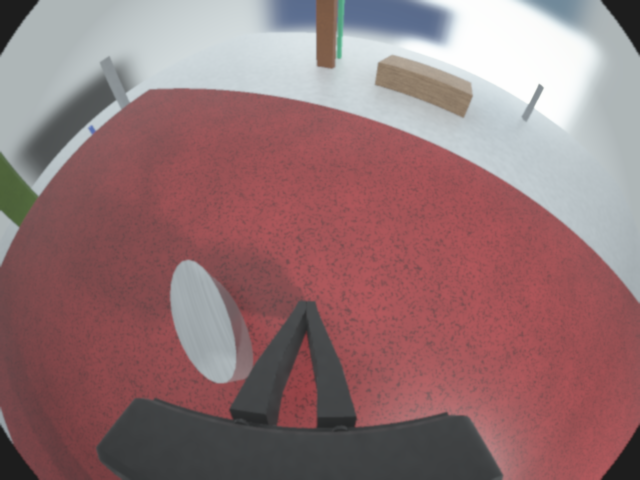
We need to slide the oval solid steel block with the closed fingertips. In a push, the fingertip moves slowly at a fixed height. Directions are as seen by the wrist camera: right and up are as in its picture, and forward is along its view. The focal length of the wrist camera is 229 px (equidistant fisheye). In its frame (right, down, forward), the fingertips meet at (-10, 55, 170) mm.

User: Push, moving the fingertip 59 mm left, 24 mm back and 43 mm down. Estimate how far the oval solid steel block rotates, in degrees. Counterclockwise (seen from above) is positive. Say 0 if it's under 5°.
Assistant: -30

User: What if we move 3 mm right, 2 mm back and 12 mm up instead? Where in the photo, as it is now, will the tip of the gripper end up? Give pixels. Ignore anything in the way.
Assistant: (311, 297)

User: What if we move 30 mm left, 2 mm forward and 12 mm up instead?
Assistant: (268, 295)

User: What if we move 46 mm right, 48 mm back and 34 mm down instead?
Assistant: (378, 382)

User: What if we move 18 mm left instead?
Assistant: (283, 311)

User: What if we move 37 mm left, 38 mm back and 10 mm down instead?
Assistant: (246, 341)

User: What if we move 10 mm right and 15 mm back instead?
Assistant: (319, 318)
